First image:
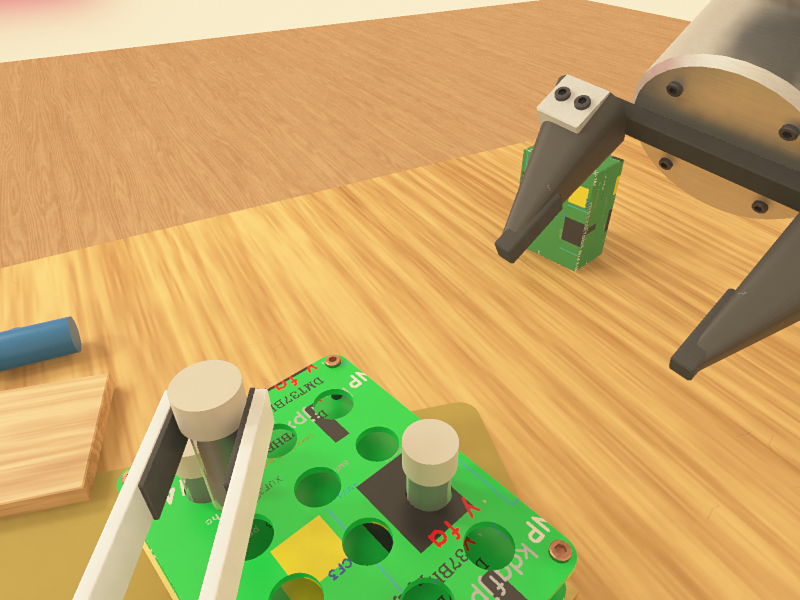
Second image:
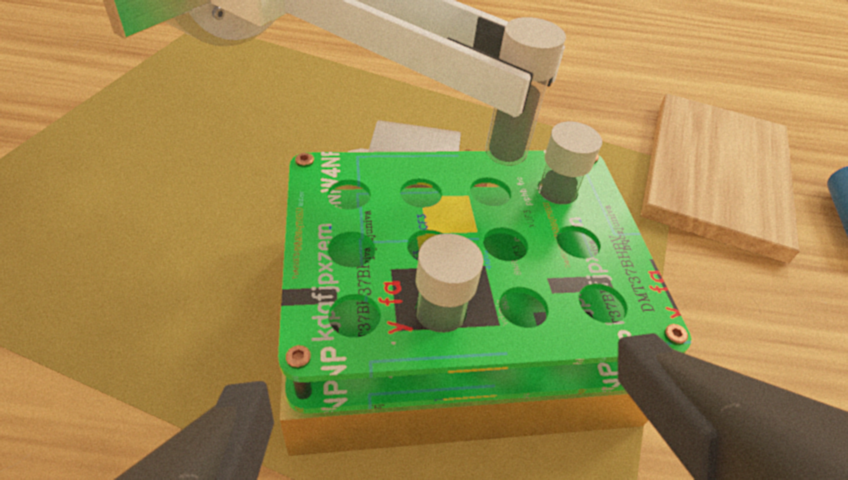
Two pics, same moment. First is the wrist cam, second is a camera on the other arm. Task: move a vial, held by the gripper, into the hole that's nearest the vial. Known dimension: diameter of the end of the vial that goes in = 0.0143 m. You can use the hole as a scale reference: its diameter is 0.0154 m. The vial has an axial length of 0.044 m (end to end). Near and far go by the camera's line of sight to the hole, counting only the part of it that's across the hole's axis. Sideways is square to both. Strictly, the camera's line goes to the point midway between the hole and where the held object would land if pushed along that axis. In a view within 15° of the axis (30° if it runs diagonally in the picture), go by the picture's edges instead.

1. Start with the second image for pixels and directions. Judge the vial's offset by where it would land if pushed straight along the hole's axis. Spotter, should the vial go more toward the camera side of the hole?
No
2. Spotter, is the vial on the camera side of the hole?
Yes
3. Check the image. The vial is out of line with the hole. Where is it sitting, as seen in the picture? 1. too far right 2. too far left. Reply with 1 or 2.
1
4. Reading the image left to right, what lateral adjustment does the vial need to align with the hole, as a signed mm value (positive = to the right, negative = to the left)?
-1.9 mm
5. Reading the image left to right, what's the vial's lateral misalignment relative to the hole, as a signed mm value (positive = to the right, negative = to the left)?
+1.9 mm
